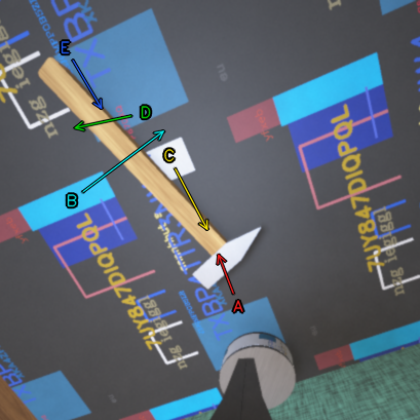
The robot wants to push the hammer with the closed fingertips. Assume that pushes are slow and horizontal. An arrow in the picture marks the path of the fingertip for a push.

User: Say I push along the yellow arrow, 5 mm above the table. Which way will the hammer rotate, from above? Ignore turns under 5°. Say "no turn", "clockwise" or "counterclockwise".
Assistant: counterclockwise
